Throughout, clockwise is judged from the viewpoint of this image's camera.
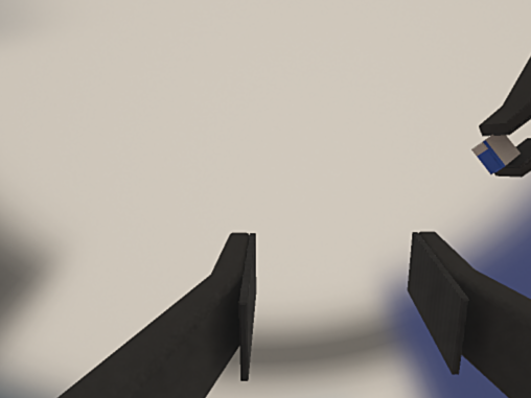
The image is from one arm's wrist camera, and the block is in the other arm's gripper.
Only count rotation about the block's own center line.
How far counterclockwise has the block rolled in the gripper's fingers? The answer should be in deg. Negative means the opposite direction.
25
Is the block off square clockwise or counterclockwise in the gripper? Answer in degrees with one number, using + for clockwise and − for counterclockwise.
-25
